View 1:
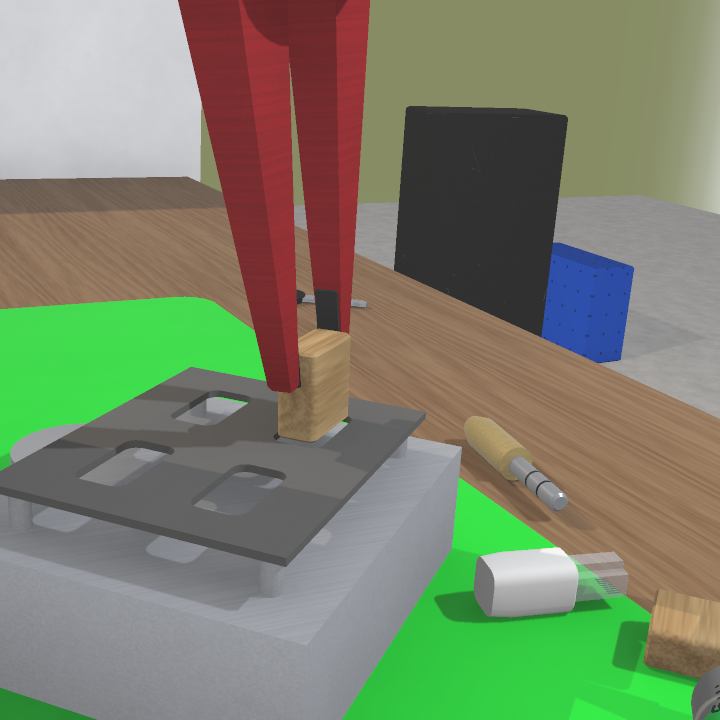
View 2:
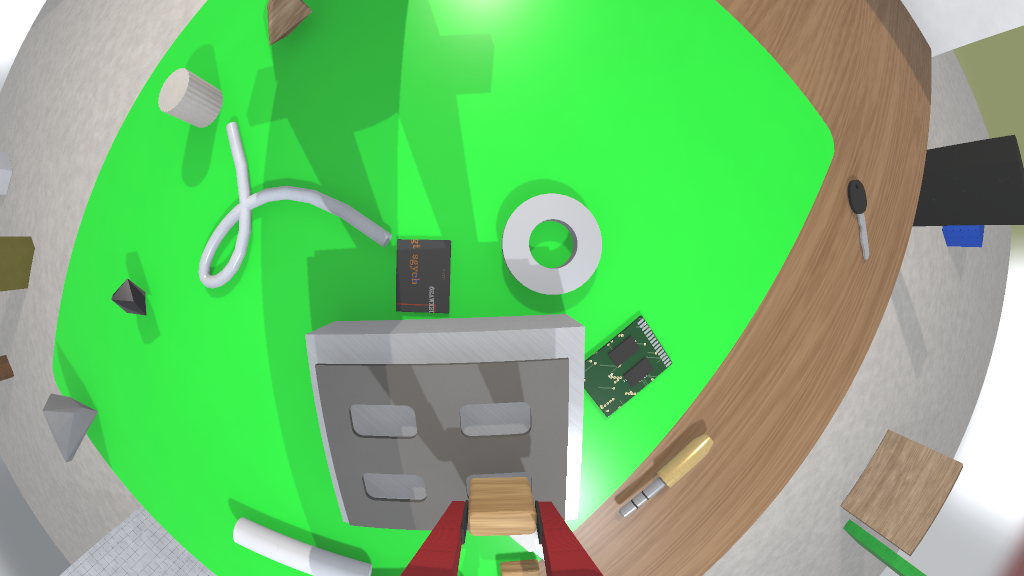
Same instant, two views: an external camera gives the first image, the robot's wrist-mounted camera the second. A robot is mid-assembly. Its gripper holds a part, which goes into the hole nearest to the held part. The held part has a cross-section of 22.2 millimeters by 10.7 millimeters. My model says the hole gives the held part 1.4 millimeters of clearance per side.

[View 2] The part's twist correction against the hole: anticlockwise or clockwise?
The twist correction is anticlockwise.
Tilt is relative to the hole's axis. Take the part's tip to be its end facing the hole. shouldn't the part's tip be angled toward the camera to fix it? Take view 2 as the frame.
yes
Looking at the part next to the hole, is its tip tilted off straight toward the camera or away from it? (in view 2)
Its tip is tilted off away from the camera.
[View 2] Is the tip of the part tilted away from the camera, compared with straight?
Yes
